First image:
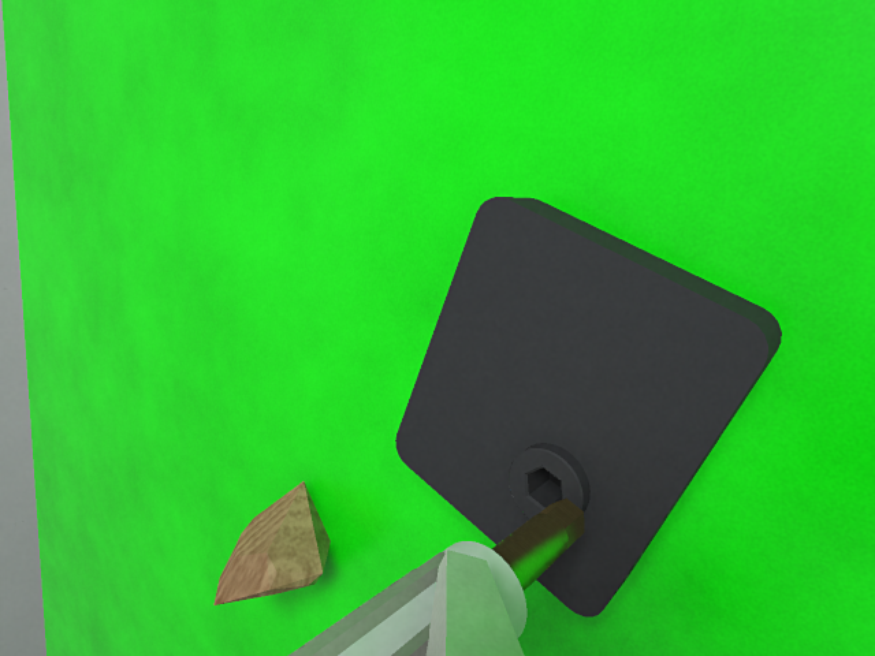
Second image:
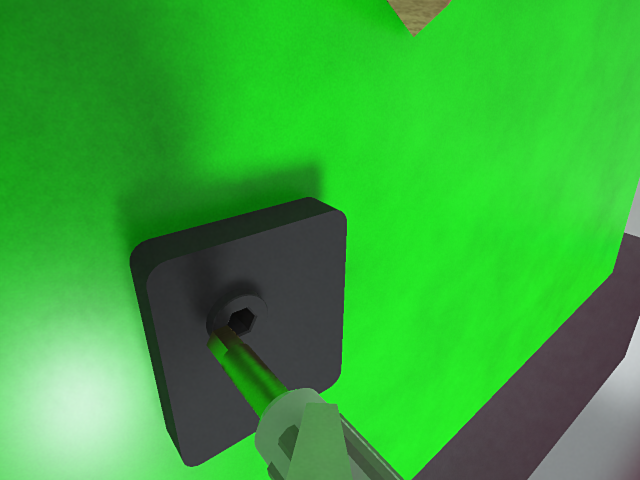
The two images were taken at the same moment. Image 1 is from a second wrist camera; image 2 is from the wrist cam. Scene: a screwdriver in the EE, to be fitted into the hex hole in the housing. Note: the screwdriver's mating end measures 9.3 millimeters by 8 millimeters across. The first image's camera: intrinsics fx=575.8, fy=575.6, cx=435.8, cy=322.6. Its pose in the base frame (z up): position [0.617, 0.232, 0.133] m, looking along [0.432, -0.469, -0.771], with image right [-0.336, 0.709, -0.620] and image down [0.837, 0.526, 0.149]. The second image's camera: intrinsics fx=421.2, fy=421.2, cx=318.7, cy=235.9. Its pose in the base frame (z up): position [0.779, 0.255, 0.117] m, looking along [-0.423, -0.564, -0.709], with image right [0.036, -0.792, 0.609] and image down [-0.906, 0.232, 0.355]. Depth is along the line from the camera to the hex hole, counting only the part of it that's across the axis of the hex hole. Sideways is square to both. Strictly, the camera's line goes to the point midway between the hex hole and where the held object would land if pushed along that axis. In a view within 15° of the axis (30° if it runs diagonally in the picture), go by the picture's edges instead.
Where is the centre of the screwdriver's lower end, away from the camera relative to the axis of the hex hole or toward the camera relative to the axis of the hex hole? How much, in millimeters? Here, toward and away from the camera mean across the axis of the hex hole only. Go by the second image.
Toward, 3.8 mm

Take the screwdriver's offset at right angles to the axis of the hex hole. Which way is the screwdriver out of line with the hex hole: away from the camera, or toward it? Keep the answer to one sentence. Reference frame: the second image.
It is out of line toward the camera.

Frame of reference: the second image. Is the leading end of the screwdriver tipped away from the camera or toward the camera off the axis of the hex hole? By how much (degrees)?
Toward, 2°

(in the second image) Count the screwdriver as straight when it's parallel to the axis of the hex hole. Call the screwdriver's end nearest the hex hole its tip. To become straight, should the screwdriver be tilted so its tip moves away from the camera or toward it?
It should be tilted so its tip moves away from the camera.

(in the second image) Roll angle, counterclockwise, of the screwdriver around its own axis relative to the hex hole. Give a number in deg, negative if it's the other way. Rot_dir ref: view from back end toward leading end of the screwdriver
-1

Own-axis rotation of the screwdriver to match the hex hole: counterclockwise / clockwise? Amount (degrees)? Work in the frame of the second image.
Counterclockwise, 1°
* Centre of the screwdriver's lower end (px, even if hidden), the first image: [568, 517]
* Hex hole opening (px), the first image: [543, 489]
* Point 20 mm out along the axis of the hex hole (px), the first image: [497, 524]
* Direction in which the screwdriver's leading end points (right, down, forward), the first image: [0.61, -0.11, 0.78]
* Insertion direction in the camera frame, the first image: [0.62, -0.15, 0.77]
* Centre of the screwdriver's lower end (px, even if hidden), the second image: [220, 337]
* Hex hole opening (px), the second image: [241, 322]
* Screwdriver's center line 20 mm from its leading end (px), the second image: [254, 380]
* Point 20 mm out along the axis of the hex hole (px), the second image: [276, 359]
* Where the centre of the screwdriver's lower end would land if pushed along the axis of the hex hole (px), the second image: [216, 333]
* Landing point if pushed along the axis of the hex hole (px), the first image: [573, 512]
